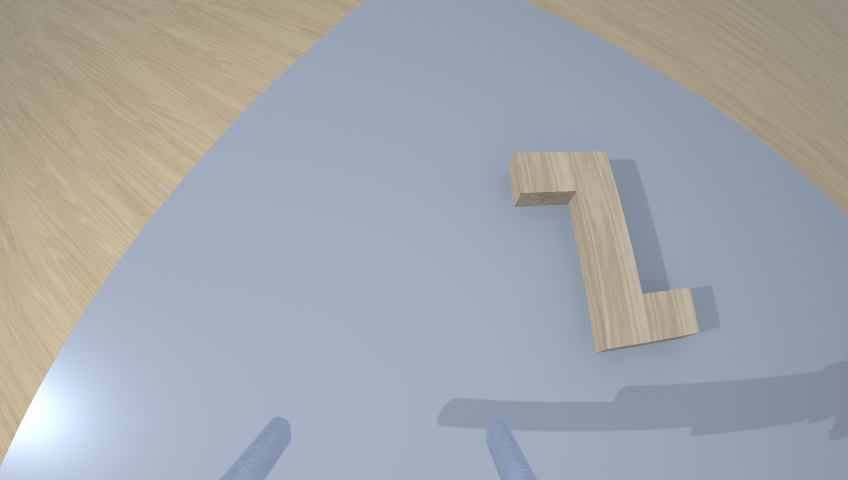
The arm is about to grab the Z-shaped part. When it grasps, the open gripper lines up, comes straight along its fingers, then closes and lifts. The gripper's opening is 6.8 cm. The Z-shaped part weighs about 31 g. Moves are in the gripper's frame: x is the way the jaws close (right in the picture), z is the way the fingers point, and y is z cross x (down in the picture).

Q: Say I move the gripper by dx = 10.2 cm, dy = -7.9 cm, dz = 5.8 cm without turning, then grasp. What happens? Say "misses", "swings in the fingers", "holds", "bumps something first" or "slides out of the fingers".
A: holds
